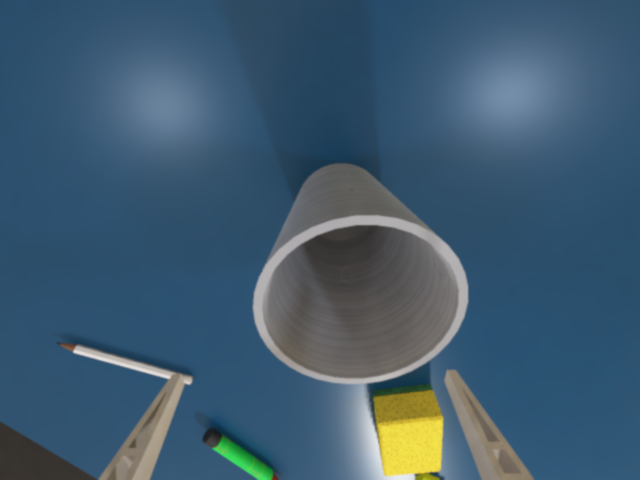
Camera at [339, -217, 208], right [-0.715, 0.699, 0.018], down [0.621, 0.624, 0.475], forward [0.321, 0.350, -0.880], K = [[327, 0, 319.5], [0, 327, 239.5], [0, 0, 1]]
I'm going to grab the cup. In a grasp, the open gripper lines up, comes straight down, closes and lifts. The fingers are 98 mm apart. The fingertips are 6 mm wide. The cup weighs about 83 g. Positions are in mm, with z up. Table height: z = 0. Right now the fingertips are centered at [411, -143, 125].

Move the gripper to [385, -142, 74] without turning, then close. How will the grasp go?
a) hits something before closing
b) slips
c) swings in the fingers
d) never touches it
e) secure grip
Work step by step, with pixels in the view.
Open fingertips: [255, 264] and [456, 262]
Their height above the table: 74 mm
Way in: clear.
The fingers overlap it by 36 mm from their tips.
Width at the pads: 81 mm
Once gripped, the pads press on it head-on.
Weight: about 83 g
Center of mass: [347, 242], 2 mm horizontally from the middle of where it's gripped
The pads can hold that.
Answer: e

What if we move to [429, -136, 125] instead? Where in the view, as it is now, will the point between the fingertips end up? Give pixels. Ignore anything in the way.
[296, 408]

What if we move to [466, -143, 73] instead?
[246, 345]

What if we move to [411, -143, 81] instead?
[314, 300]

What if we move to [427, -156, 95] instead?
[269, 325]

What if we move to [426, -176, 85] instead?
[242, 285]

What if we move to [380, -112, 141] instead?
[448, 417]

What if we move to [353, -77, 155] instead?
[602, 468]

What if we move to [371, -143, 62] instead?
[372, 232]
